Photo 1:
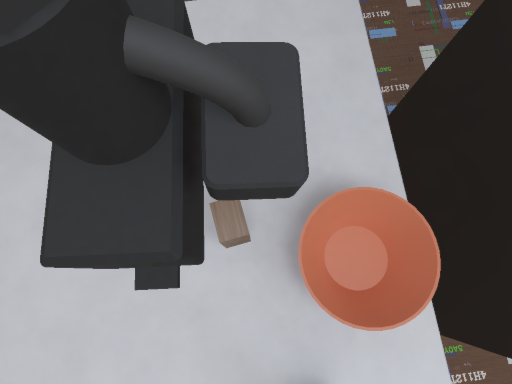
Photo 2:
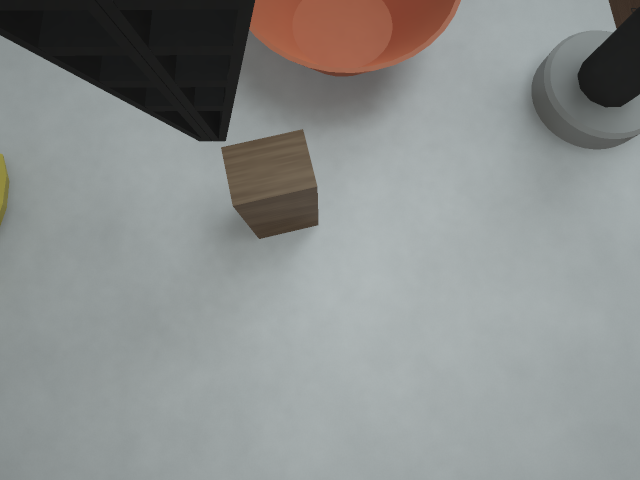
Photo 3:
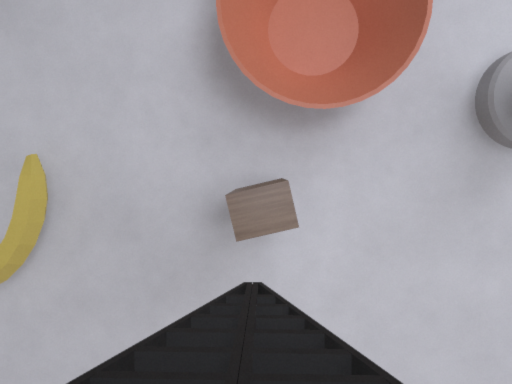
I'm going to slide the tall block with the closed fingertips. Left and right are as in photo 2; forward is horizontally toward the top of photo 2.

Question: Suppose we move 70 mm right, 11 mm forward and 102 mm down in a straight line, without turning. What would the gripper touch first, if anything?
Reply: Nothing
